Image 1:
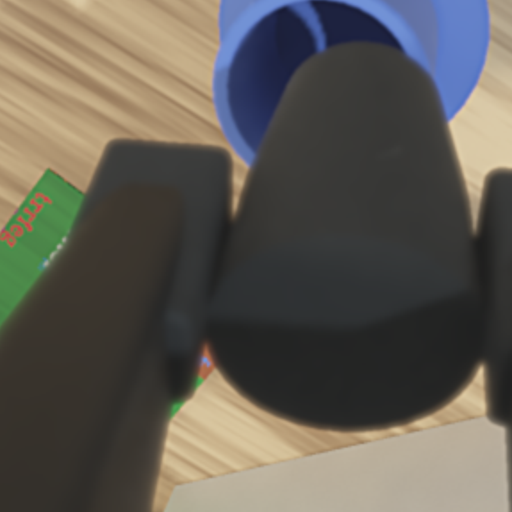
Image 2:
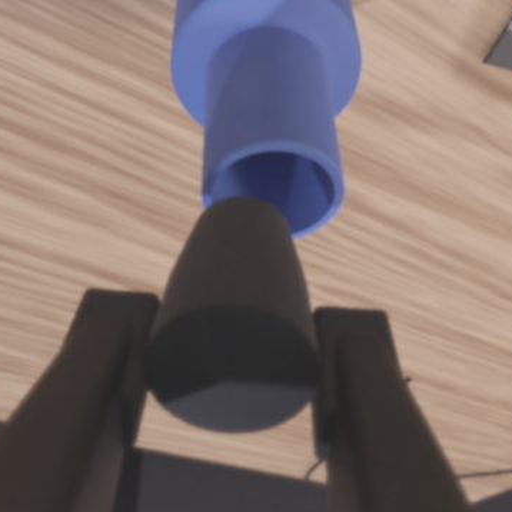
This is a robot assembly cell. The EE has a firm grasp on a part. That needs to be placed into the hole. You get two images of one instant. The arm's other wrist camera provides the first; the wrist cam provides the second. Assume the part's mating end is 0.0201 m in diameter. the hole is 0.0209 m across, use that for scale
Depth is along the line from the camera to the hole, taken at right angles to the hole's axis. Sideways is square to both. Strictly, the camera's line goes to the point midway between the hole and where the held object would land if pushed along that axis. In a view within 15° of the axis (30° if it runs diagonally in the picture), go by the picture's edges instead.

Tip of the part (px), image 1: [363, 110]
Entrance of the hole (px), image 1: [321, 93]
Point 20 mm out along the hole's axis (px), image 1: [292, 151]
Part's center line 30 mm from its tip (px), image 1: [346, 333]
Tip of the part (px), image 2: [241, 239]
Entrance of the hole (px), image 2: [273, 197]
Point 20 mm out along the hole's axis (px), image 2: [278, 294]
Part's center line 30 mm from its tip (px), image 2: [231, 369]
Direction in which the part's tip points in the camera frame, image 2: [0.02, -0.57, 0.82]
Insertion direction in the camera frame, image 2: [-0.02, -0.80, 0.60]
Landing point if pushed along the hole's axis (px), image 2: [241, 201]
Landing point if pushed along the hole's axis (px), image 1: [370, 88]
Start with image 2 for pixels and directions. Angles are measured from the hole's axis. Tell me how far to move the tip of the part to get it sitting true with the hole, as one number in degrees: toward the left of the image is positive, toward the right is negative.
2°
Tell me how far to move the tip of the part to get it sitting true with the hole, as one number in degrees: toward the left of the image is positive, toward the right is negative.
2°
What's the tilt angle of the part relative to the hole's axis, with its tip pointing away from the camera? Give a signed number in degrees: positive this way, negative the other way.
18
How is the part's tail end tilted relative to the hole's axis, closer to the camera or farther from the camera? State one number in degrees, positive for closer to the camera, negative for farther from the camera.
18
